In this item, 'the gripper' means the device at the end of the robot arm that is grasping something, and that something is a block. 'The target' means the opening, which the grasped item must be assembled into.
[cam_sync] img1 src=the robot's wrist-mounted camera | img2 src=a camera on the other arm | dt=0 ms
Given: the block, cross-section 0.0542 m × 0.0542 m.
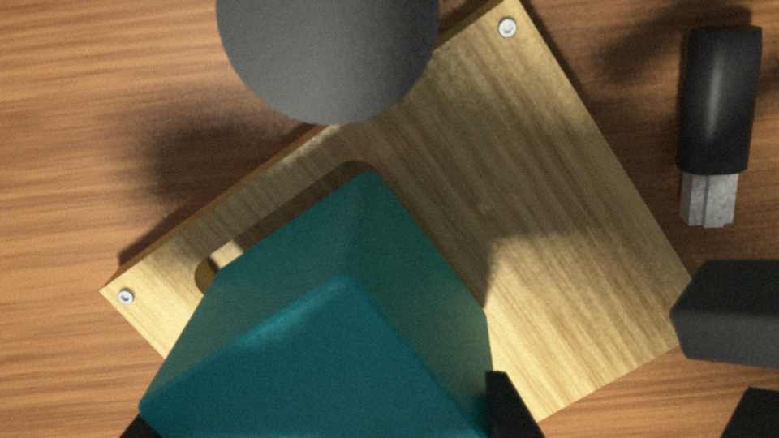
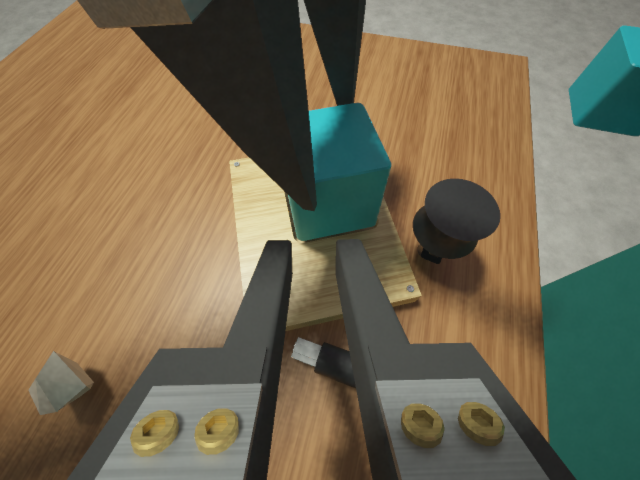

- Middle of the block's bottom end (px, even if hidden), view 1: (352, 296)
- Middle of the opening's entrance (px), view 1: (338, 296)
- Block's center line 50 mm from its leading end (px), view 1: (325, 421)
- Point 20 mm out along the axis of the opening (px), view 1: (331, 335)
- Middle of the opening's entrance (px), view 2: (328, 199)
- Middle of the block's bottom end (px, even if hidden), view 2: (328, 202)
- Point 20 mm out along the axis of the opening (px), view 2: (328, 182)
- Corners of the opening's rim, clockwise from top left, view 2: (280, 175), (357, 161), (381, 227), (294, 244)
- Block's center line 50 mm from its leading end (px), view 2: (328, 147)
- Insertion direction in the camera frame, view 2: [0.01, 0.44, 0.90]
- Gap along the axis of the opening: 3 mm
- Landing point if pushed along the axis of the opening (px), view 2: (328, 204)
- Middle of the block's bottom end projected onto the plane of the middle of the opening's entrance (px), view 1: (352, 291)

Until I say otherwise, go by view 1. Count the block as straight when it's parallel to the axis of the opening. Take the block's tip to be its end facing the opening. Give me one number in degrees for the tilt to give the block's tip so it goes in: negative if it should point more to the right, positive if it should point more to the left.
+2°

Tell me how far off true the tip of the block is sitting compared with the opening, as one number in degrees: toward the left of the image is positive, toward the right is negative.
-2°

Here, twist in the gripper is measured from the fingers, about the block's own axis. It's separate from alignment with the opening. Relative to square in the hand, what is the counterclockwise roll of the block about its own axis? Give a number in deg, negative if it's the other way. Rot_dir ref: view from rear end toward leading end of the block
31

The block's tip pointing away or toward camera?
toward

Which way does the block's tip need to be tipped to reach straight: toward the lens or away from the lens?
Away from the lens, by 2°.

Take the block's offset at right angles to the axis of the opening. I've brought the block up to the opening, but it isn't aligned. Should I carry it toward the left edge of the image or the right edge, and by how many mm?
The left edge, 4 mm

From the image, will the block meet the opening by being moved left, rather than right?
Yes

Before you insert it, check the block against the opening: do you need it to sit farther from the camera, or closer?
Farther

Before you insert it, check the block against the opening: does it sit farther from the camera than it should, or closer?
Closer
